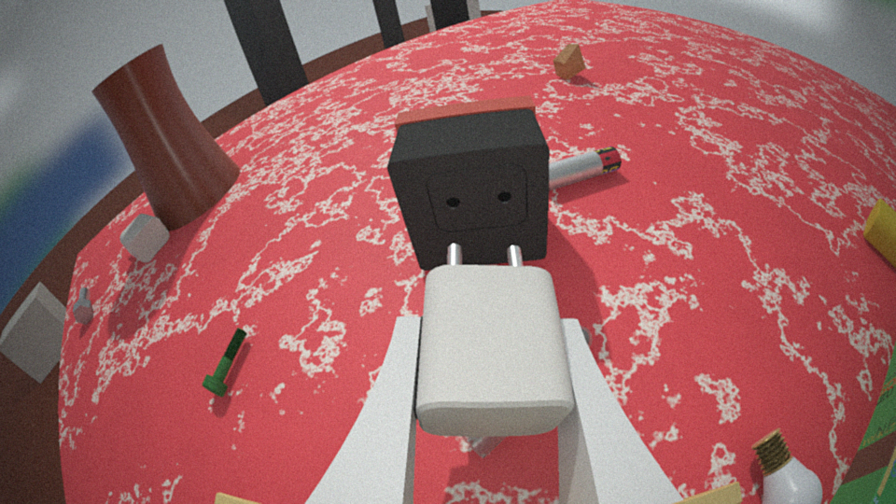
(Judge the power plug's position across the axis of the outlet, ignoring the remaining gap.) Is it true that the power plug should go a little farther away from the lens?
No

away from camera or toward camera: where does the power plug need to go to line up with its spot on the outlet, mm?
toward camera, 1 mm

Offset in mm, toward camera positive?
-1 mm

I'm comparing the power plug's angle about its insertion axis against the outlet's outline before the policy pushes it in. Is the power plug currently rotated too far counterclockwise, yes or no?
No.

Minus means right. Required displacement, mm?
1 mm
